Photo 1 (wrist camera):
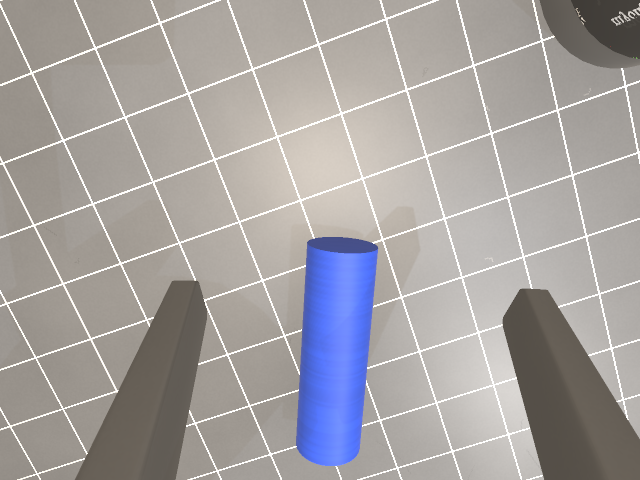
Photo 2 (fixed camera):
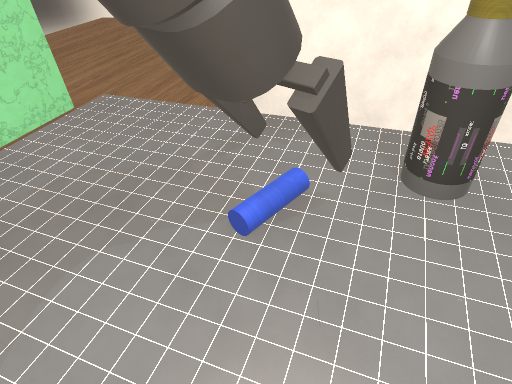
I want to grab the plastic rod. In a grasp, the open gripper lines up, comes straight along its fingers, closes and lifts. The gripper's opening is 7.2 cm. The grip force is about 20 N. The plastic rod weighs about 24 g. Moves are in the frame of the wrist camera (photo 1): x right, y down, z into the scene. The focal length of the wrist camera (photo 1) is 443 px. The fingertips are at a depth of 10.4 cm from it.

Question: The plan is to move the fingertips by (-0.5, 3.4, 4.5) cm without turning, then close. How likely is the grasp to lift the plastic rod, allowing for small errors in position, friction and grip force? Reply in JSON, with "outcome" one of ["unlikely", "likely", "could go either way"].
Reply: {"outcome": "likely"}
